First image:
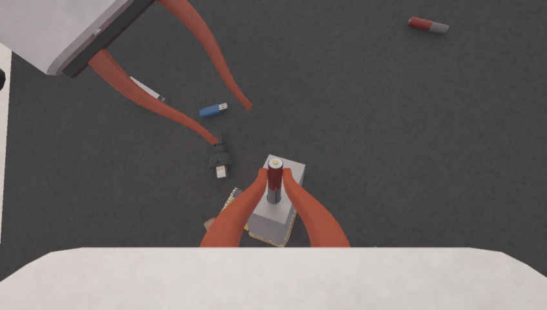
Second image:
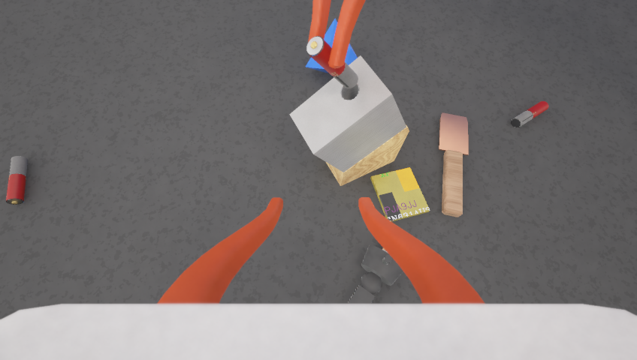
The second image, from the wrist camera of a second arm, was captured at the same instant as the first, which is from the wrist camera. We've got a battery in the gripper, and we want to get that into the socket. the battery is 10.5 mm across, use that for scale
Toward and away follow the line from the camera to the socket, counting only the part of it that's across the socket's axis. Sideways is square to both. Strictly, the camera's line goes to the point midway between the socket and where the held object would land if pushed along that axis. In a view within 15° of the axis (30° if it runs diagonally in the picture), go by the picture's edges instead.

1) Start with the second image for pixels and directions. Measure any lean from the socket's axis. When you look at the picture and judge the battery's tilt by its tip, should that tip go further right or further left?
The tip should go further left.

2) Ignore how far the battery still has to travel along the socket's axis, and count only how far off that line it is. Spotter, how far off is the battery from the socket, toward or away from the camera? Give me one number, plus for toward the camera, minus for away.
-2 mm

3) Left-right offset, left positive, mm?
-4 mm

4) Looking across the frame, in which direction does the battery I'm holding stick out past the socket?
To the right.

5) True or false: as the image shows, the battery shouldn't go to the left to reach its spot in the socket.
False
